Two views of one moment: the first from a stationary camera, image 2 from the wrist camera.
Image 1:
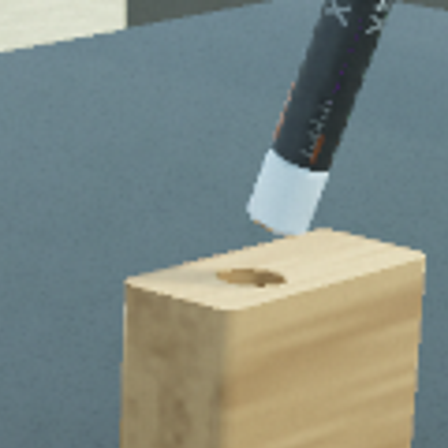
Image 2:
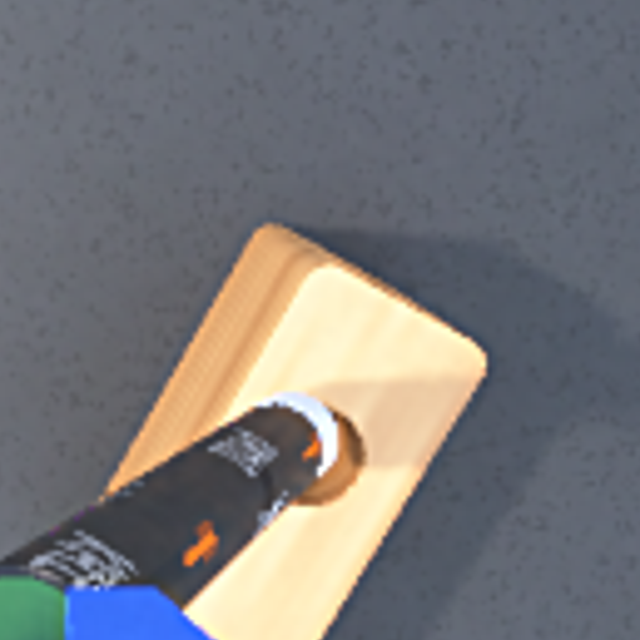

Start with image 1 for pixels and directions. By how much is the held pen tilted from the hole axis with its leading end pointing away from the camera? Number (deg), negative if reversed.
8

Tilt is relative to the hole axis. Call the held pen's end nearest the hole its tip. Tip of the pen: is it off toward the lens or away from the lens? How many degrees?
Away from the lens, 8°

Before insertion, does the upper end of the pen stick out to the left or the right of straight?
right

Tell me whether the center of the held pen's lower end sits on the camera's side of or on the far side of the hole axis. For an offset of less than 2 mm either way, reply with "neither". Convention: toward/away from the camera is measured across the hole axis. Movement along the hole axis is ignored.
camera's side

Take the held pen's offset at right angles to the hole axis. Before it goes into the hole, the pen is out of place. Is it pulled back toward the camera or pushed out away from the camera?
Pulled back

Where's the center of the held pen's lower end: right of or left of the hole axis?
right

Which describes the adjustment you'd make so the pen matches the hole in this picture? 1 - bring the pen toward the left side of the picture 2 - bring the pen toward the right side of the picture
1
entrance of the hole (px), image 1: x=251, y=276
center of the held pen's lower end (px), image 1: x=275, y=224
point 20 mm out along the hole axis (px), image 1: x=257, y=158
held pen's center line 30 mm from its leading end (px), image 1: x=337, y=57
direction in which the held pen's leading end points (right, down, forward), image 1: [-0.37, 0.78, 0.51]
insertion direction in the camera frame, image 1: [-0.08, 0.90, 0.44]
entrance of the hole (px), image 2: x=312, y=457
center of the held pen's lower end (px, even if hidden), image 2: x=291, y=438
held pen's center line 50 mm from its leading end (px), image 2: x=203, y=506
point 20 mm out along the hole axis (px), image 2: x=342, y=498
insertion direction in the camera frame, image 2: [0.00, -0.28, 0.96]
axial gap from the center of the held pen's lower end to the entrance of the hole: 10 mm
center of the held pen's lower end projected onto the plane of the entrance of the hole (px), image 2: x=278, y=419
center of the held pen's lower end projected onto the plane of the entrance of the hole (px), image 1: x=272, y=285

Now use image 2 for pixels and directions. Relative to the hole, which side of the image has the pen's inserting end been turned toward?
Right

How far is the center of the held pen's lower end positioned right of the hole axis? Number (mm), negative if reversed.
-4

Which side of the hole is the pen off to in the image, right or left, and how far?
Left, 4 mm
